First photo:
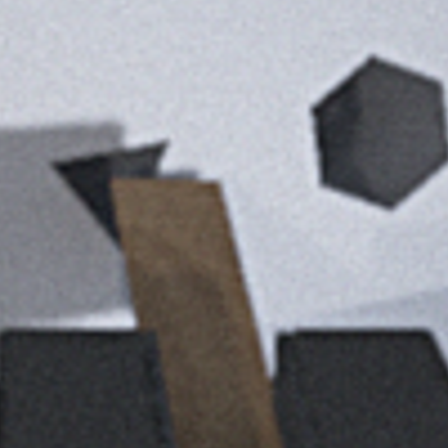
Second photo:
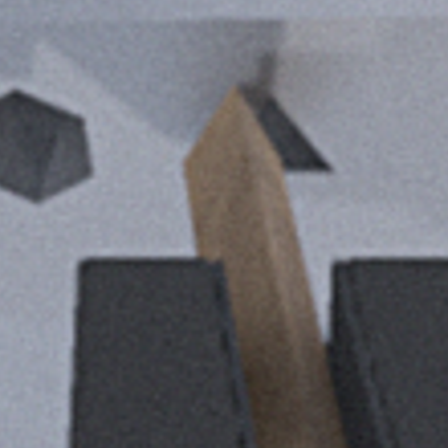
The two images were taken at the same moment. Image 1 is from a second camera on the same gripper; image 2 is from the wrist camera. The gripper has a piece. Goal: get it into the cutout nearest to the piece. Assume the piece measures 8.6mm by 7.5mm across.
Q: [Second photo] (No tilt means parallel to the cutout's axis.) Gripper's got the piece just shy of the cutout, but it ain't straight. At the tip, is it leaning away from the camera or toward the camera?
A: Away
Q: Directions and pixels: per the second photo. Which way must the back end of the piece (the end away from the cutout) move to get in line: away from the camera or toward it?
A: Away from the camera
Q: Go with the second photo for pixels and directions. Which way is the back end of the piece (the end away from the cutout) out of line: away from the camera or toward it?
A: Toward it
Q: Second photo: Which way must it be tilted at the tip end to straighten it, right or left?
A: right
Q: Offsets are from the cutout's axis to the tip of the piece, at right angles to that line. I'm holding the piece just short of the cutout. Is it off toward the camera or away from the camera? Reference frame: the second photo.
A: It's off toward the camera.
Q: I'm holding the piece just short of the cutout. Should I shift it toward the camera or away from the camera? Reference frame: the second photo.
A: I should shift it away from the camera.
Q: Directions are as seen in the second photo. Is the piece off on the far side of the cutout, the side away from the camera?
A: No
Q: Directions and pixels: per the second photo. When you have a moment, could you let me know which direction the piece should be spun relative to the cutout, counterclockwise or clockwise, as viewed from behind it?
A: Counterclockwise
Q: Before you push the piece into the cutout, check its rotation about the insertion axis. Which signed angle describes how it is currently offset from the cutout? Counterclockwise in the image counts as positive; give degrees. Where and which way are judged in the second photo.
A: -8°
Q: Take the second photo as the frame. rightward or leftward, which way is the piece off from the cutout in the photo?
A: leftward
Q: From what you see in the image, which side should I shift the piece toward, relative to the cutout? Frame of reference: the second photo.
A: The right
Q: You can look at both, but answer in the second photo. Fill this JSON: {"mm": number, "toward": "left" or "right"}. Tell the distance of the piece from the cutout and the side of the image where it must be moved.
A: {"mm": 4, "toward": "right"}
